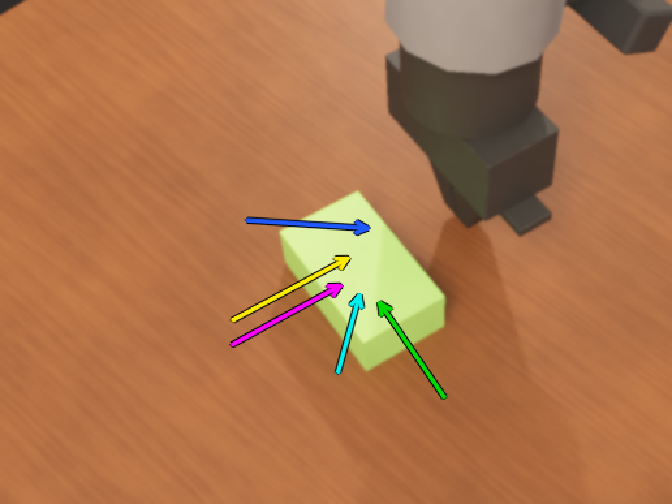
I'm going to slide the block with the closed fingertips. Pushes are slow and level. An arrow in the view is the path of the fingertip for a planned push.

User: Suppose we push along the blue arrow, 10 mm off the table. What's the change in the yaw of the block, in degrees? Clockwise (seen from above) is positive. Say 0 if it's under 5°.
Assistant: 18

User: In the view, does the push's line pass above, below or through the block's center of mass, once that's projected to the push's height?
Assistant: Above it

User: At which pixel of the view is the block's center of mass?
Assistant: (361, 278)

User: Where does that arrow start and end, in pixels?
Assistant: From (247, 220) to (367, 228)
